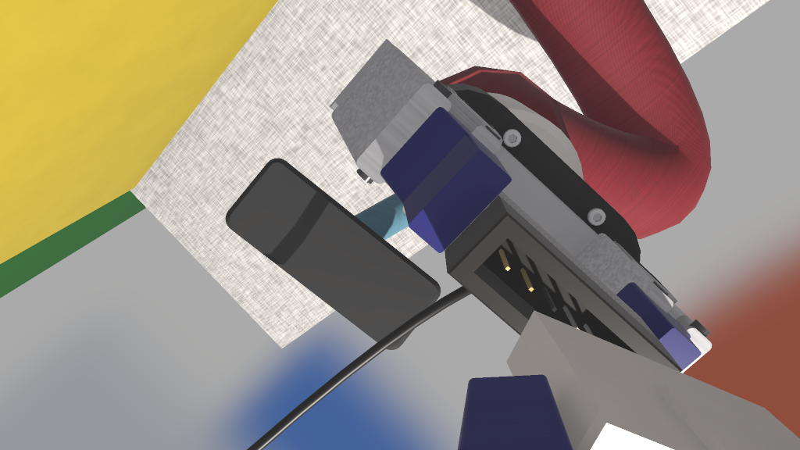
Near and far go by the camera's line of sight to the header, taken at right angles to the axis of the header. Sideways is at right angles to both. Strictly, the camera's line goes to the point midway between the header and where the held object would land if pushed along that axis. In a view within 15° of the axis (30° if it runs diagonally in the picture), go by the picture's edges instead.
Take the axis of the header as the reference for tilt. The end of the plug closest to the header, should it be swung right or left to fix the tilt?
It should be swung right.
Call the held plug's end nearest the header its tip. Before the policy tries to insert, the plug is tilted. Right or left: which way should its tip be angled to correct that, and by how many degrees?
Right, 5 degrees
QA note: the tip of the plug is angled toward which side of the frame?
Left
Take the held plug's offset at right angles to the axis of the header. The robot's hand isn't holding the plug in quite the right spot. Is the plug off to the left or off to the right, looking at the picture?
It's off to the right.
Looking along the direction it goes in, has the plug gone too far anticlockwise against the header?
Yes
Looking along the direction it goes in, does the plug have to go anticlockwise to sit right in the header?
No
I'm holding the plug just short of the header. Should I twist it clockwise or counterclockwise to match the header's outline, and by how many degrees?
Clockwise, 17 degrees.
